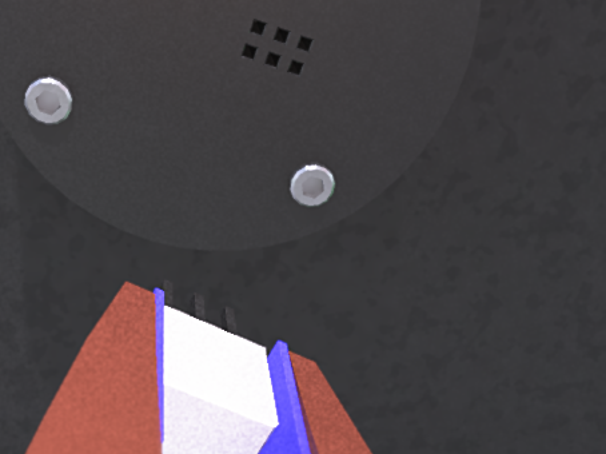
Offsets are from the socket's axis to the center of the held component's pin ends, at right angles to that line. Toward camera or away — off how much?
12.3 mm away from the camera.

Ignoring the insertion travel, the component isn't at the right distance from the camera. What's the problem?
It's too far from the camera.

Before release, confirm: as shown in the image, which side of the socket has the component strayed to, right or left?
Left

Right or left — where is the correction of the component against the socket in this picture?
Right

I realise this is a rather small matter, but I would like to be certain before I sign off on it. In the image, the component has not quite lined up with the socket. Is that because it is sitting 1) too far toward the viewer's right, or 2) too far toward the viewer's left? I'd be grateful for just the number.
2

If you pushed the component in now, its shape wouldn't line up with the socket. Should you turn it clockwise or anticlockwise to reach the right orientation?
Turn it anticlockwise.

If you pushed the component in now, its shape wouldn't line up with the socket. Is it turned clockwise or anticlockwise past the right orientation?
It's turned clockwise past it.

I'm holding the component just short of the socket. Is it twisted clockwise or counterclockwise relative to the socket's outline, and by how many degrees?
Clockwise, 8 degrees.
